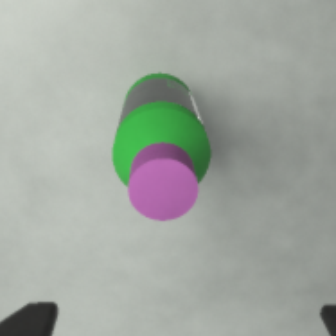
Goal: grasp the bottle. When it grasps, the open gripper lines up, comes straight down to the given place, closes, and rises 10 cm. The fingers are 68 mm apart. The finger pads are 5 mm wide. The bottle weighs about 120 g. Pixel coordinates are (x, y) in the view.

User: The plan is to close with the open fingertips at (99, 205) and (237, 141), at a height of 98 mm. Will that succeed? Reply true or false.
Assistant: true
